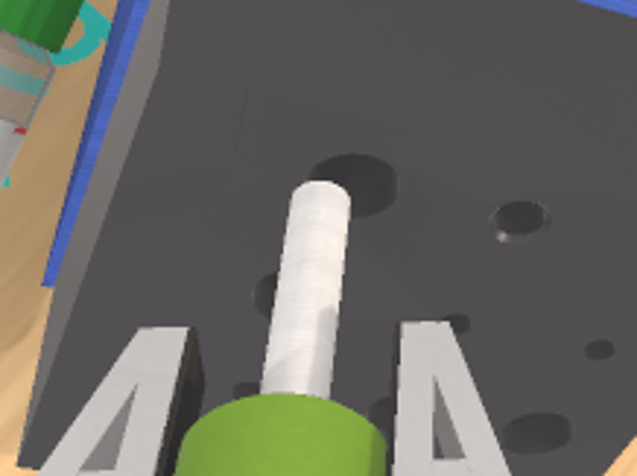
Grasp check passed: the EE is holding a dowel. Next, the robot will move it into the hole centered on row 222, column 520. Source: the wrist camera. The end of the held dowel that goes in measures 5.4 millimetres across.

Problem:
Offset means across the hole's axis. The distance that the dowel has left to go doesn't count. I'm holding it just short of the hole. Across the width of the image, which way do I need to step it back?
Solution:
To the right.

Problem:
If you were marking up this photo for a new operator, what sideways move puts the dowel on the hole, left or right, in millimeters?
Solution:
Right, 19.4 mm

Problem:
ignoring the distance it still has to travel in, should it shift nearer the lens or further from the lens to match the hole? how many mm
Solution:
further from the lens, 12.3 mm

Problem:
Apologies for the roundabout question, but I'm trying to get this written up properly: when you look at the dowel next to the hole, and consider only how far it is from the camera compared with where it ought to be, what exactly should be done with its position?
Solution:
Move it farther from the camera

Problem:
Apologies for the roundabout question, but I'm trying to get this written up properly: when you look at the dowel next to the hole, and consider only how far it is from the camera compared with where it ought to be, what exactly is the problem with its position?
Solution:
It's too close to the camera

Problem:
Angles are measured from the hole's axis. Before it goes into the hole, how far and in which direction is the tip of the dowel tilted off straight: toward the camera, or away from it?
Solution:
6.5° away from the camera

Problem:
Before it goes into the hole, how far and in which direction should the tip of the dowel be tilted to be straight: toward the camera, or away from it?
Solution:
6.5° toward the camera

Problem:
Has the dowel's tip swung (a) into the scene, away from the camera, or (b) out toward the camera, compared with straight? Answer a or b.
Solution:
a

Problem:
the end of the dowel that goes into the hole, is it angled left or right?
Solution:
right
